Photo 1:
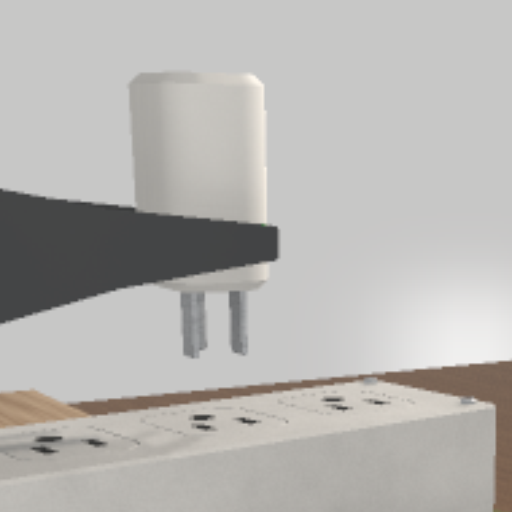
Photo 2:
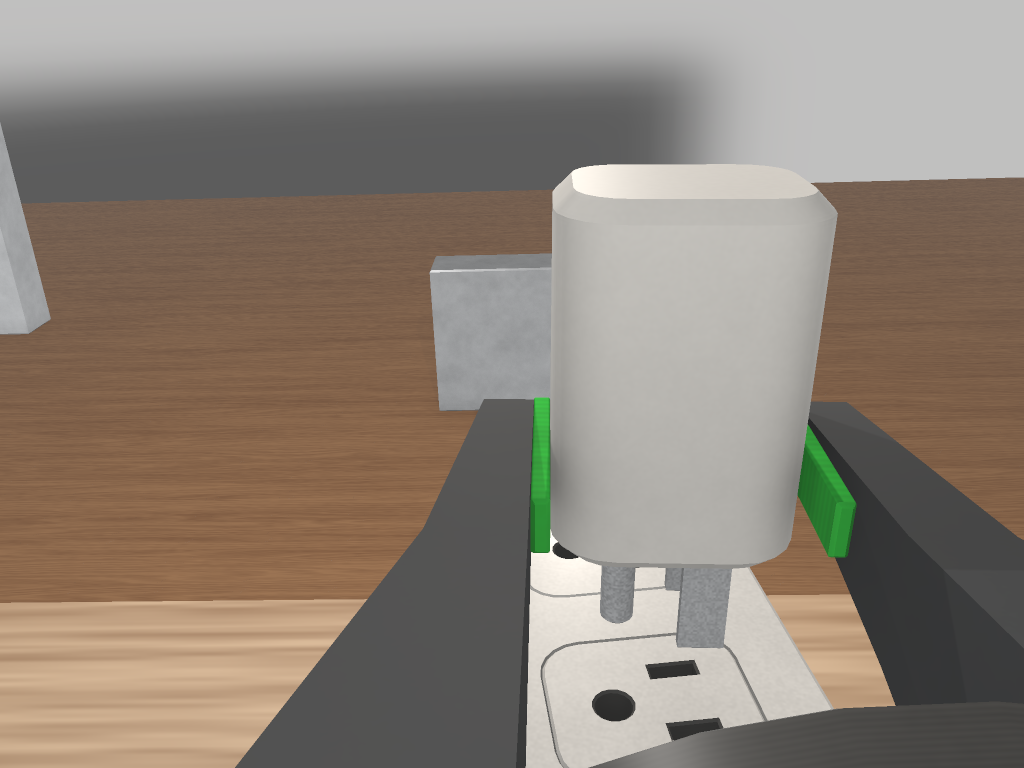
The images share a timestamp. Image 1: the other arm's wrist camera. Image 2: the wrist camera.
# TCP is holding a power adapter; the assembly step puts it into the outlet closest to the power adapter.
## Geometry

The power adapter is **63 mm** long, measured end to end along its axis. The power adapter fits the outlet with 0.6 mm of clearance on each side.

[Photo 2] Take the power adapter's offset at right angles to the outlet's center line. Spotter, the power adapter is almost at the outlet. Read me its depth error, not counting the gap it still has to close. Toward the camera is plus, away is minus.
+1.0 mm

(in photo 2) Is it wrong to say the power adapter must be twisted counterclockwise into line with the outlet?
No

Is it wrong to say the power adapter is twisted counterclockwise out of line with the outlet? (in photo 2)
Yes

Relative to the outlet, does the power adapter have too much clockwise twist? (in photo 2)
Yes.
